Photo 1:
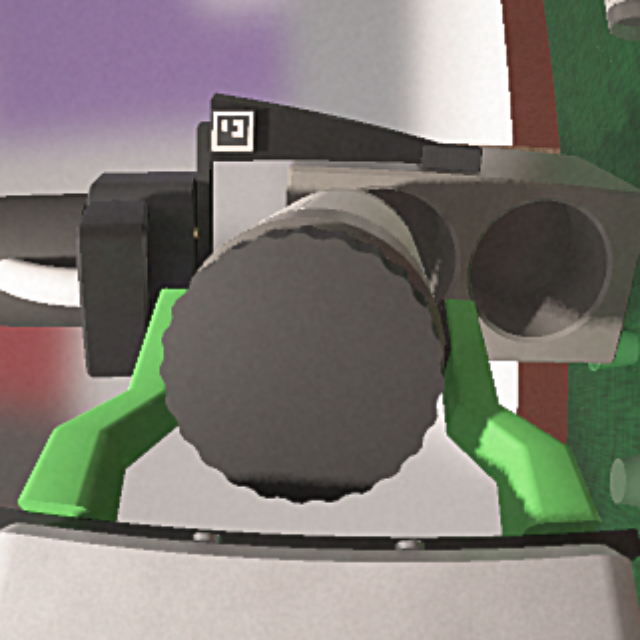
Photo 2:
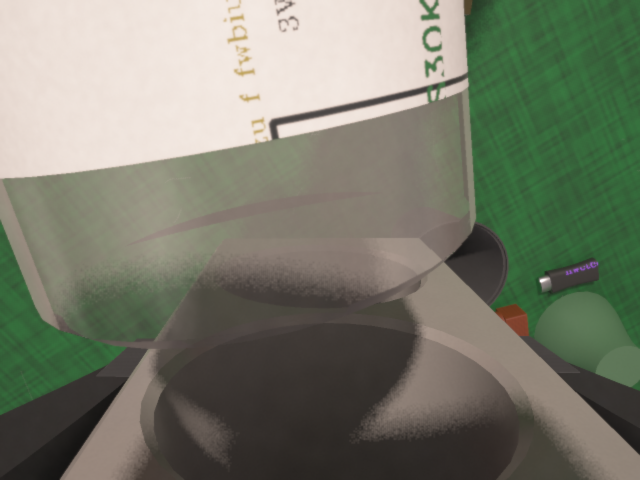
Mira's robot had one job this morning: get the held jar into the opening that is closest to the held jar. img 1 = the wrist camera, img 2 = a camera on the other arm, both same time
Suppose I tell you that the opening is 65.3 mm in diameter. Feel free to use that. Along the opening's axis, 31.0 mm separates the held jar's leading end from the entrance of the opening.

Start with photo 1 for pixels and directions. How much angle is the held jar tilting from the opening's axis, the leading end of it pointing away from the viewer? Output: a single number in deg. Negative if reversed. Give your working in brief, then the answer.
If it were straight, the held jar would be seen about 20° from end-on
It's seen about 10° from end-on
Its rear end leans 20 - 10 = 10° toward the viewer, so its leading end points away from the viewer
Answer: 10
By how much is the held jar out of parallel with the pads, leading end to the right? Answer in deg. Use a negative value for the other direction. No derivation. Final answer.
5
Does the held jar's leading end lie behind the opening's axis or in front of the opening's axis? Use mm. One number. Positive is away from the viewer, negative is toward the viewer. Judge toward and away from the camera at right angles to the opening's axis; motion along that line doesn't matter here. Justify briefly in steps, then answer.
Photo 1: leading end at [341, 262], opening at [381, 264]
Photo 2: leading end at [264, 245], opening at [335, 381]
Let g be the gap along the axis, d the offset away from photo 1's camera, and s the offset to the right in photo 1
s ≈ -15.3 mm
In photo 1 it looks -3.9 mm out along the axis: 0.35 g + 0.93 d + 0.08 s = -3.9
In photo 2 it looks 17.8 mm out along the axis: 0.87 g + 0.13 d + 0.47 s = 17.8
Solving: g = 30.9 mm, d = -14.5 mm
Answer: -14.5
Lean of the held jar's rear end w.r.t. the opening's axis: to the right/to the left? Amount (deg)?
3° left
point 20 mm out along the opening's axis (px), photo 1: [385, 281]
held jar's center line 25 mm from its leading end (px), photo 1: [336, 275]
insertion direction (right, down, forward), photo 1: [0.01, -0.43, 0.90]
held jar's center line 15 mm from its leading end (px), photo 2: [240, 134]
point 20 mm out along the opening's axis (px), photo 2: [336, 280]
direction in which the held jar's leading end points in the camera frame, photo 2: [0.16, 0.93, 0.33]
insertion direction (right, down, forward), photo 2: [-0.01, 0.97, 0.24]
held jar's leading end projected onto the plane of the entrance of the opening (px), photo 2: [268, 442]
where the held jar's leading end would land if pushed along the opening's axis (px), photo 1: [340, 237]
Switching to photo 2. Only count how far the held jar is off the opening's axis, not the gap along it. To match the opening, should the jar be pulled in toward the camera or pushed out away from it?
Pushed out
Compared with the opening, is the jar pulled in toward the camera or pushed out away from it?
Pulled in
